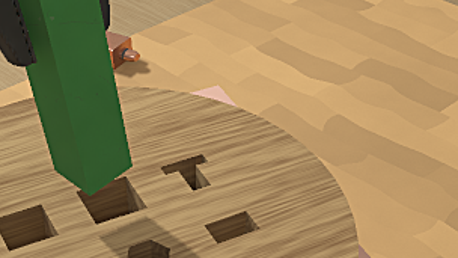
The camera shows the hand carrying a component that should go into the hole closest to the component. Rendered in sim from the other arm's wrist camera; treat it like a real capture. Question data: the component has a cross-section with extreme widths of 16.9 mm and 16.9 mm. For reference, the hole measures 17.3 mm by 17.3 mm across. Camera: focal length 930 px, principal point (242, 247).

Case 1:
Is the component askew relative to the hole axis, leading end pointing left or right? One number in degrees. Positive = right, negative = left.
6

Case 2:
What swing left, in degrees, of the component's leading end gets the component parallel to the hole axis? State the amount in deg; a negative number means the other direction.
6

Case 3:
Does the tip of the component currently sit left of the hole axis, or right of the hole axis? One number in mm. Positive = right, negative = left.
-4

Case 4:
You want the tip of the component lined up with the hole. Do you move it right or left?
Right

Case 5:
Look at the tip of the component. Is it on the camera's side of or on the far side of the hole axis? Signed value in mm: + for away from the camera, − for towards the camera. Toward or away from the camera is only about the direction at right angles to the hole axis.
-2

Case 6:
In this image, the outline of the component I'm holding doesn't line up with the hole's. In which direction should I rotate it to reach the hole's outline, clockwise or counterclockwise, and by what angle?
Clockwise, 17°.

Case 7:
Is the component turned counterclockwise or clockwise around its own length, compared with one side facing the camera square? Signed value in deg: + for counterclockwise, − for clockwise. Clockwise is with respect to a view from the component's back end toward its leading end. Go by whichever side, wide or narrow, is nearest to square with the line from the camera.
31

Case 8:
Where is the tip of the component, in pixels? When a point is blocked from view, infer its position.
(94, 169)

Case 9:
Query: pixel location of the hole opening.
(111, 199)

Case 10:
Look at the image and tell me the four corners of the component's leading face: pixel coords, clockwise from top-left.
(55, 171), (97, 143), (132, 167), (90, 197)

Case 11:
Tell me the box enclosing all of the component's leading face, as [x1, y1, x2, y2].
[55, 143, 132, 197]

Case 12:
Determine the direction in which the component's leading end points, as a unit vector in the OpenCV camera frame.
[0.06, 0.67, 0.74]

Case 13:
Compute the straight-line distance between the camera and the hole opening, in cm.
29.9 cm

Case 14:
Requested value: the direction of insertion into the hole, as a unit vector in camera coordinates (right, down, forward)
[-0.03, 0.71, 0.70]

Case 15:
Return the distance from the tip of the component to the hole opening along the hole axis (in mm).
15 mm

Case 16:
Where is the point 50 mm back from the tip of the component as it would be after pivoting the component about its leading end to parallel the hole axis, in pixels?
(78, 24)

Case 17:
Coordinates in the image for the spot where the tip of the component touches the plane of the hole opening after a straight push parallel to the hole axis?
(97, 205)

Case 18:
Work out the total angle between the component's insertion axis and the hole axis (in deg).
6°
